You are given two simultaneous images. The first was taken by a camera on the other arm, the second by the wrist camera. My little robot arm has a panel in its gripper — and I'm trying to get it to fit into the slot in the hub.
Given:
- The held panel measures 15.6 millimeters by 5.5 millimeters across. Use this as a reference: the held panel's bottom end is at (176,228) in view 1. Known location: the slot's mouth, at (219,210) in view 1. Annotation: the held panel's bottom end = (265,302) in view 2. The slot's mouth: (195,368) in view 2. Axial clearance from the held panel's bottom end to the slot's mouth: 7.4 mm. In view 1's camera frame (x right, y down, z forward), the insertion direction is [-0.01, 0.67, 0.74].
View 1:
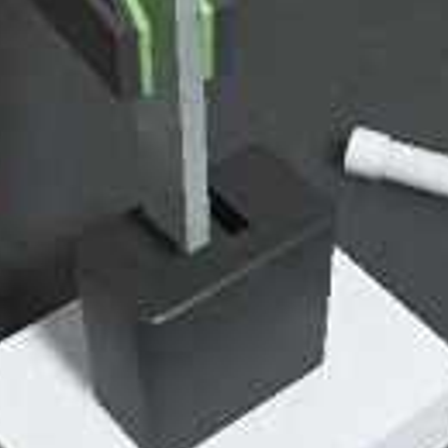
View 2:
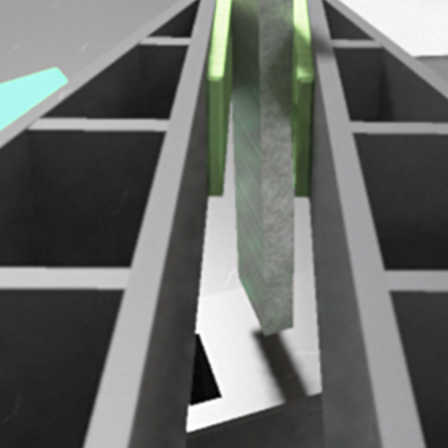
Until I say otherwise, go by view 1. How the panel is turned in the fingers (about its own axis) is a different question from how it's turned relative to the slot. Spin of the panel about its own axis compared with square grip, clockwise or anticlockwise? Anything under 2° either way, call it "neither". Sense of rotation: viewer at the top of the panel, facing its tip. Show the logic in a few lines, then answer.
Across its tip, its midline runs from (165,233) to (186,222)
Square in the fingers, that would run from (164,231) to (188,224)
So it's rolled about 19° anticlockwise
Answer: Anticlockwise
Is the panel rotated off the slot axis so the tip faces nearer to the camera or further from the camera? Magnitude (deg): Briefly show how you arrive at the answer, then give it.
If it were straight, the panel would be seen about 44° from end-on
It's seen about 45° from end-on
Its top leans 45 - 44 = 1° further from the camera, so its tip points nearer to the camera
Answer: 1° nearer
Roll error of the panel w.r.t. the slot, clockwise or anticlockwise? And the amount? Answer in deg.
1° anticlockwise
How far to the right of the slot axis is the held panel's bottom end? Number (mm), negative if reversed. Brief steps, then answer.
Tip at (176,228), slot at (219,210)
Gap along the axis ≈ 7.4 mm
Pushed straight in, it lands at (177,251)
Its miss has a component of 43.4 px to the left
Scale that way ≈ 4.55 px/mm
Offset = 43.4 / 4.55 = 9.5 mm
Answer: -9.5
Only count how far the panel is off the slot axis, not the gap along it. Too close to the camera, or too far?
Too close.
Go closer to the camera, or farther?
Farther.
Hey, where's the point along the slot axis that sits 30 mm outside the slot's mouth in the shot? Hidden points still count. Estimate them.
(218,108)
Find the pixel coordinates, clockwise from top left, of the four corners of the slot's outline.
(187,196), (208,185), (252,224), (231,236)
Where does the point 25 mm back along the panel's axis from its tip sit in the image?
(171,140)
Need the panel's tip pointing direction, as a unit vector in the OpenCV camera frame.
[0.00, 0.68, 0.74]
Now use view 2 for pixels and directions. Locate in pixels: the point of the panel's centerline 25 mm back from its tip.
(263,196)
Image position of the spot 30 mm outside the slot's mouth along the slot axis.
(185,240)
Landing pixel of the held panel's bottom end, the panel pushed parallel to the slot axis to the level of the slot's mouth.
(265,330)
